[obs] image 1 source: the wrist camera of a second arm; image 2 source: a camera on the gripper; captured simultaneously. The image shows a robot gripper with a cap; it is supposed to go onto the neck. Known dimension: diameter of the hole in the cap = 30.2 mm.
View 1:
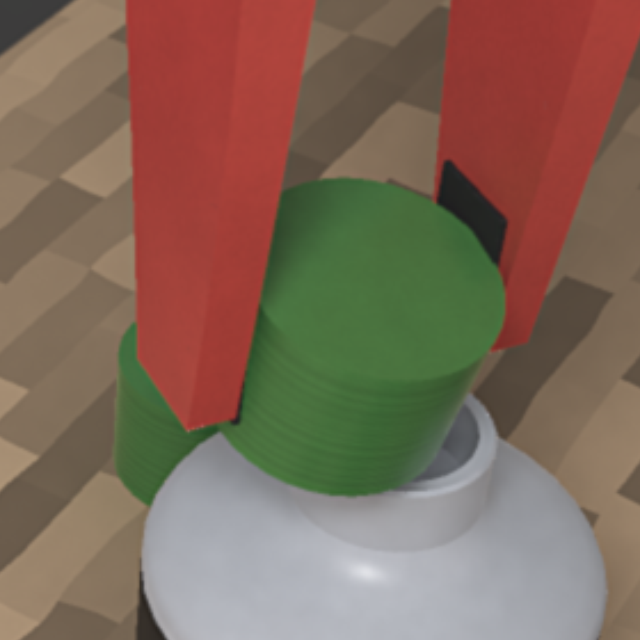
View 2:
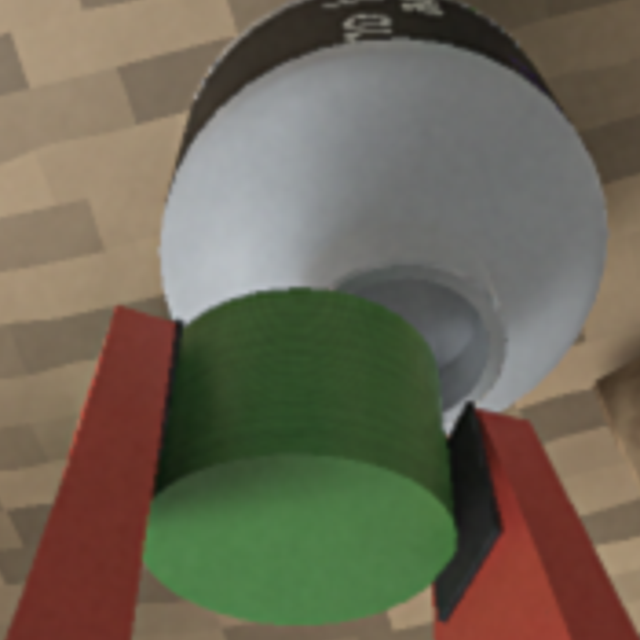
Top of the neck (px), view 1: (396, 426)
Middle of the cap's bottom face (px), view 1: (324, 395)
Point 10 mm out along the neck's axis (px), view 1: (405, 372)
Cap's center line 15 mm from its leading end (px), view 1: (354, 324)
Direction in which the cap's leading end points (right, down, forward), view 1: [-0.18, 0.58, 0.80]
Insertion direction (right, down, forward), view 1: [-0.04, 0.72, 0.69]
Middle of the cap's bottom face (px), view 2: (298, 386)
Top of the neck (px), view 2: (401, 355)
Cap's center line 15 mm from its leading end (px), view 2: (297, 482)
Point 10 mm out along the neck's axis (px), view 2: (407, 397)
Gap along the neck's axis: 11.2 mm
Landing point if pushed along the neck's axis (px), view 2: (298, 338)
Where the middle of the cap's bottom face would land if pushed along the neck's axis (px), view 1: (315, 457)
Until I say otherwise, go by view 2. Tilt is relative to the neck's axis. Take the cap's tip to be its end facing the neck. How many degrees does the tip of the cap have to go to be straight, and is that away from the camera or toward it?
13°, away from the camera
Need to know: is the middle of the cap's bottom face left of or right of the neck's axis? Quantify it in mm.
13.4 mm left
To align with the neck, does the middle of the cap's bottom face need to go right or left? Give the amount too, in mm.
13.4 mm right
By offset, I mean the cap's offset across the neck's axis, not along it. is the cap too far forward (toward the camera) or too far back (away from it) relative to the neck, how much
too far forward, 4.1 mm
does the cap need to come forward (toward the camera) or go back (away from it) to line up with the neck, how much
back, 4.1 mm
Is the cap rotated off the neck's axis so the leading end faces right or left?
Right
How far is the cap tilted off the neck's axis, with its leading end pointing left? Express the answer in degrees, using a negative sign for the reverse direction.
-2
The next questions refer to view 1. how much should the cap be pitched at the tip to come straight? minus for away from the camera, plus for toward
+9°
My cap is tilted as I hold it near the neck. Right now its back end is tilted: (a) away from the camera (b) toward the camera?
b
